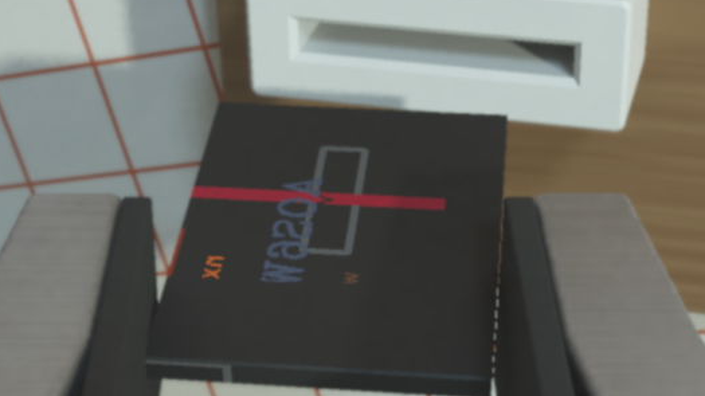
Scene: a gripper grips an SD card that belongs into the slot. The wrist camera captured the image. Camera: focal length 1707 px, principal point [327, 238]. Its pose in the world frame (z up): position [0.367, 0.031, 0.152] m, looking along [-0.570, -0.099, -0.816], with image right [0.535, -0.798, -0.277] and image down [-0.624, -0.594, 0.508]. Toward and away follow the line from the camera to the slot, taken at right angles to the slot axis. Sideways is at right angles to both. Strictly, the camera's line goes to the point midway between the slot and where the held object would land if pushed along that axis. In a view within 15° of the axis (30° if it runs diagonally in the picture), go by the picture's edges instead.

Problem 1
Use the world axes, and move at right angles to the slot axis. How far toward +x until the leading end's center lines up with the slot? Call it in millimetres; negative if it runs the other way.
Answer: 2.4
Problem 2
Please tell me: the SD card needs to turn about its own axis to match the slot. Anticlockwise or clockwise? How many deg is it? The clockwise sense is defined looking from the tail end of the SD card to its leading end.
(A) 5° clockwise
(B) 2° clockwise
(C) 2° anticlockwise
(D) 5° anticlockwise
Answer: C
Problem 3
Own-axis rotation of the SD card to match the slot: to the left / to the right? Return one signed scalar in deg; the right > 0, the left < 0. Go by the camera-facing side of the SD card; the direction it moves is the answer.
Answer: -2
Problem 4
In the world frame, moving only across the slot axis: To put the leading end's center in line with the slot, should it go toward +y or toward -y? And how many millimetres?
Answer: 2.1 mm -y
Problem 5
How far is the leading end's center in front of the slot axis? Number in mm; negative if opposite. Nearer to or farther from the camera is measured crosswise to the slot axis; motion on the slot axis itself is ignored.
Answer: -2.1
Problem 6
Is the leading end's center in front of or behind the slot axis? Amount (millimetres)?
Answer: 2.1 mm behind
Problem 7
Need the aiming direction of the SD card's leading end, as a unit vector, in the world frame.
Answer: [0.00, 0.20, -0.98]
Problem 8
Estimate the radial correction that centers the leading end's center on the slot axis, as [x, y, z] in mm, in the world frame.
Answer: [2.4, -2.1, 0.0]
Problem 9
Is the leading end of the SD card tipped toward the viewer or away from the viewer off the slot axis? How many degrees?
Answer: 2° toward
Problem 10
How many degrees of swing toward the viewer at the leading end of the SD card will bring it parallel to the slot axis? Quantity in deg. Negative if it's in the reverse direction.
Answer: -2
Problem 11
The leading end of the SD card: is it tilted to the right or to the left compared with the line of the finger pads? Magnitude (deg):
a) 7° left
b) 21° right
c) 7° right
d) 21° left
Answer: c
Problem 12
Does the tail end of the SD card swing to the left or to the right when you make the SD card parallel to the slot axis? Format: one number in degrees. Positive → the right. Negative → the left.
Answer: -11
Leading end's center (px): [362, 117]
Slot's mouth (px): [431, 51]
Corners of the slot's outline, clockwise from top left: [295, 23], [574, 48], [572, 81], [296, 54]
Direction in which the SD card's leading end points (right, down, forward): [0.12, -0.62, 0.78]
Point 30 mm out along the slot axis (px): [339, 221]
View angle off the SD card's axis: 35°
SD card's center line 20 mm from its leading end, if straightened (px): [291, 239]
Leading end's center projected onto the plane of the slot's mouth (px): [397, 56]
